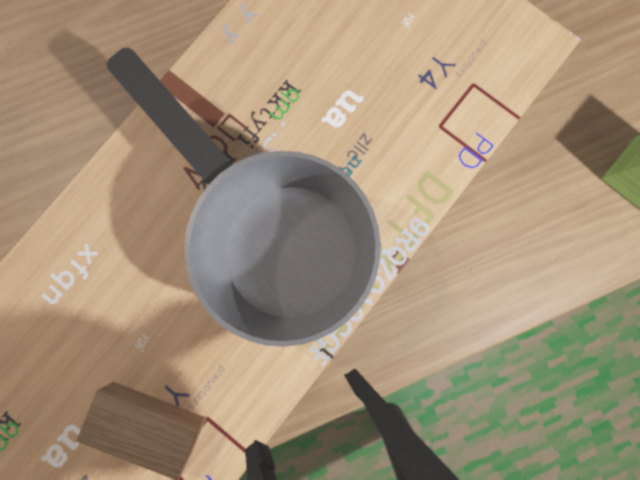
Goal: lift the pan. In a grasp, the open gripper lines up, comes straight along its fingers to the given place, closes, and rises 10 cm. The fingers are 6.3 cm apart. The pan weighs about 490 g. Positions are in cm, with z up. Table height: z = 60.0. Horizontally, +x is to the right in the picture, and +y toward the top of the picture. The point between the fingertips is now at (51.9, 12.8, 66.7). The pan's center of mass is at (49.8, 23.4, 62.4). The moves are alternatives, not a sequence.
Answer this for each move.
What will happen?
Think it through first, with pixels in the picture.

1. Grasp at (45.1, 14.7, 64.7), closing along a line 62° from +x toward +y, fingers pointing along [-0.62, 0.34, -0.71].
Open fingertips: (181, 412) and (228, 326)
Their height above the table: 4.7 cm
Way in: a finger hits the pan at (258, 342).
Answer: A finger hits the pan on the way in.

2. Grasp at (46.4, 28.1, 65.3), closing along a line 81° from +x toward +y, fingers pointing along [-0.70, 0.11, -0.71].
Open fingertips: (218, 214) and (234, 125)
Their height above the table: 5.3 cm
Way in: clear.
The fingers overlap it by 1.8 cm from their tips.
Width at the pads: 2.3 cm
Once gripped, the pads press on it about 20° from head-on.
Weight: about 490 g
Center of mass: (281, 241)
That's more twist than the pads can resist.
Answer: It swings in the fingers, since they grip too far from its center of mass.
